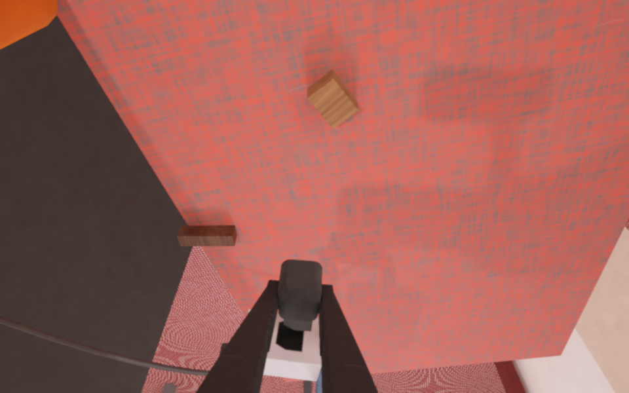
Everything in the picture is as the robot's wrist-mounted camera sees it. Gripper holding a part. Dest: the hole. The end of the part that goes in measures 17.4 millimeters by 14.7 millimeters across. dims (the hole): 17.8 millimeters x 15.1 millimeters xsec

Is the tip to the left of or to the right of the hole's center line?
Right
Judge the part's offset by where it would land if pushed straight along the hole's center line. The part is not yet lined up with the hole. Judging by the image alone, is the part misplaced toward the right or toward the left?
Toward the right
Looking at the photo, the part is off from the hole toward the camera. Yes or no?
No
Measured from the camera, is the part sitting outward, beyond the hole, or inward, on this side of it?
Outward
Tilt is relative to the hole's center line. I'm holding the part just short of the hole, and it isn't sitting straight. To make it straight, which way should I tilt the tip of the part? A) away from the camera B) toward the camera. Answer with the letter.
B
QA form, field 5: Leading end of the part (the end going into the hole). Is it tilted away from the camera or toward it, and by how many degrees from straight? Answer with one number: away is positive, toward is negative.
4°
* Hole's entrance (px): [290, 334]
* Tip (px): [298, 314]
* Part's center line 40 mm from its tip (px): [300, 278]
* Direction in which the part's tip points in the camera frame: [-0.06, 0.66, 0.74]
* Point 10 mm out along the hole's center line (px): [291, 326]
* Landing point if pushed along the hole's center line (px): [296, 331]
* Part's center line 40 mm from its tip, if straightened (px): [304, 273]
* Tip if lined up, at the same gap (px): [292, 317]
